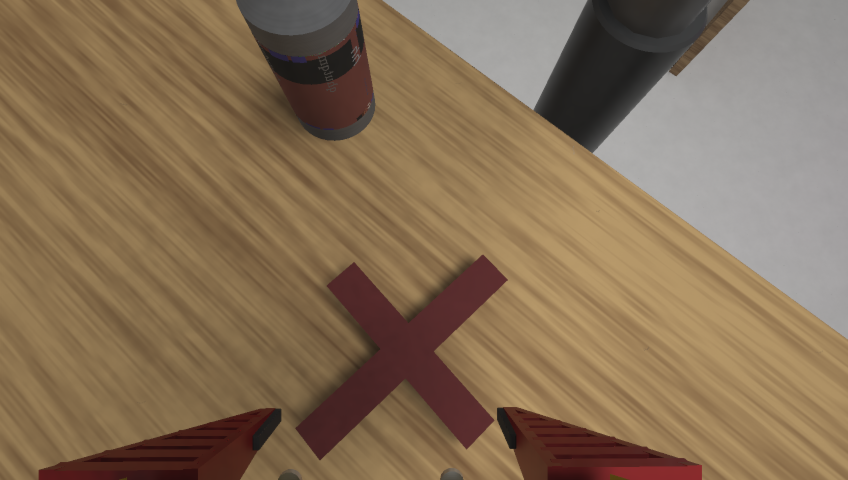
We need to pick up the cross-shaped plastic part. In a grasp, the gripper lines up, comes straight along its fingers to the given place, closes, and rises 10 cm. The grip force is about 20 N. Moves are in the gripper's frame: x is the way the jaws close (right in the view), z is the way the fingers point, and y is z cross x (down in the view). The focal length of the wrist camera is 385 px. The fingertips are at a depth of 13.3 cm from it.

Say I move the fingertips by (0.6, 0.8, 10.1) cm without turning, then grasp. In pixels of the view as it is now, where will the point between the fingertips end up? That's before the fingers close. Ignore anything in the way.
(412, 351)

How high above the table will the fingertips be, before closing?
1.4 cm

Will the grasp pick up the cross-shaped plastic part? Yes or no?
Yes
